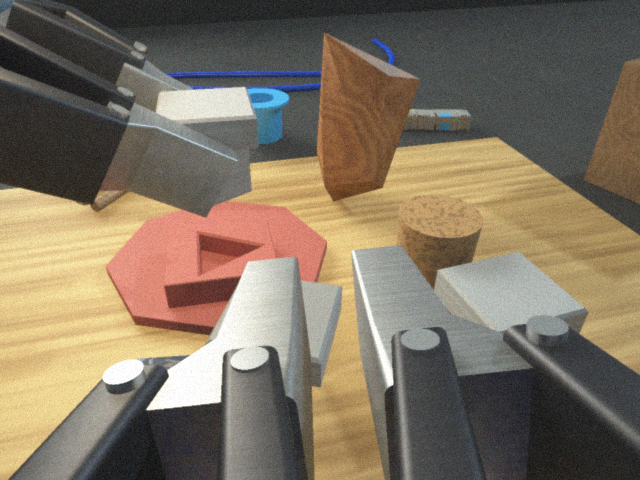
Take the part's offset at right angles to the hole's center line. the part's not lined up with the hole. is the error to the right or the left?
to the right
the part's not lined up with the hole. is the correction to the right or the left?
to the left
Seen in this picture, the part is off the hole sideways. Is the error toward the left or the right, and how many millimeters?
Toward the right, 0.8 mm
